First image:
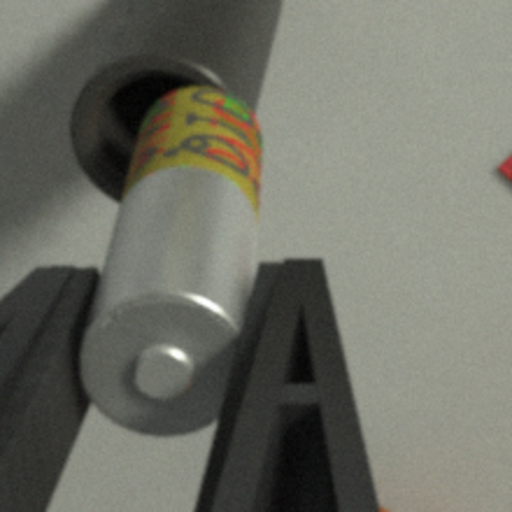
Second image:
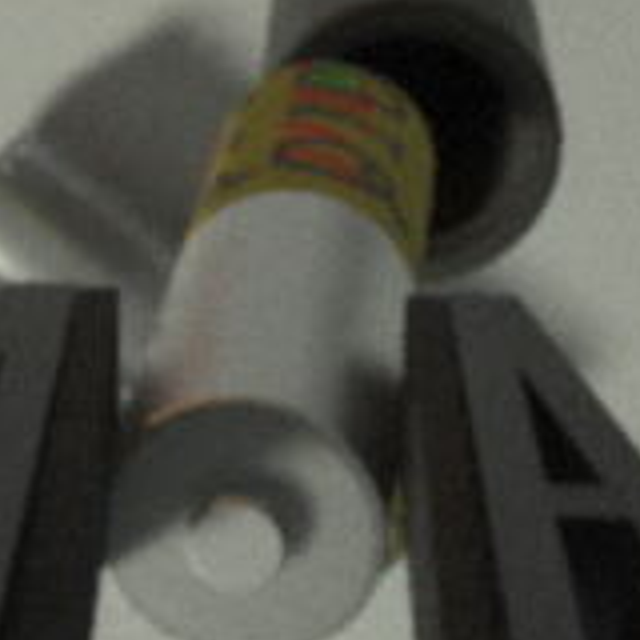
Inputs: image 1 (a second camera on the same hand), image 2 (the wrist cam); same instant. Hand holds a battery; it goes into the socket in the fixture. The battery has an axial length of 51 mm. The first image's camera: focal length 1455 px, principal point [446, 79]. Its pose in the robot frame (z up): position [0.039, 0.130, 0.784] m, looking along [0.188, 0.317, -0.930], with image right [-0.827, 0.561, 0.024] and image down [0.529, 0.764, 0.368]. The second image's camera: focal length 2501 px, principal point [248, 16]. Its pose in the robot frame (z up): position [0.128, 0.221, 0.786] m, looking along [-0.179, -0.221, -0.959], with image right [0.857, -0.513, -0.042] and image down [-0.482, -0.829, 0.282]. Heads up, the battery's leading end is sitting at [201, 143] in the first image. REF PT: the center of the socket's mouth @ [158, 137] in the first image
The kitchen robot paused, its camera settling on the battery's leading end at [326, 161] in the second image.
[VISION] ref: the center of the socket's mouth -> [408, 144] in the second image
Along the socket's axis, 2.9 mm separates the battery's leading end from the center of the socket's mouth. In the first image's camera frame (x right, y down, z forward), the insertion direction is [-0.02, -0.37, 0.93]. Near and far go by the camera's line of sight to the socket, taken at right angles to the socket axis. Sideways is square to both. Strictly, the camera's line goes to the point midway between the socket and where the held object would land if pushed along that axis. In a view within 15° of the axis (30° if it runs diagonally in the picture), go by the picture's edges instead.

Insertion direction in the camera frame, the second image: [0.04, -0.28, 0.96]

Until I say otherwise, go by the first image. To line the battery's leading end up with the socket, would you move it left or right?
Left

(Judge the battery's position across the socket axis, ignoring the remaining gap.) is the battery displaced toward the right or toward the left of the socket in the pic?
toward the right
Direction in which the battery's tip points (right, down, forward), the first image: [-0.09, -0.34, 0.94]

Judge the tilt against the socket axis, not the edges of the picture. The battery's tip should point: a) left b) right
b

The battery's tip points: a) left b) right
a
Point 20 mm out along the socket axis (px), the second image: [415, 254]

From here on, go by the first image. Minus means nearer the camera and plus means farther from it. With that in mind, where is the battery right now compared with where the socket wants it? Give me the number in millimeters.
-2.5 mm

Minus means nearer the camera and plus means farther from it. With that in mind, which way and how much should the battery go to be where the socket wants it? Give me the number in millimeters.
+2.5 mm
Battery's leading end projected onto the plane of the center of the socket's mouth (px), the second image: [327, 146]

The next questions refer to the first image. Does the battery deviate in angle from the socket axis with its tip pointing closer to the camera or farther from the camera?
Farther

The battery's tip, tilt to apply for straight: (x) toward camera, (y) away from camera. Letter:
x
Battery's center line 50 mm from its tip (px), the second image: [239, 533]
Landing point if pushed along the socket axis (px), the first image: [204, 133]
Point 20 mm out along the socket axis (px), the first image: [128, 213]
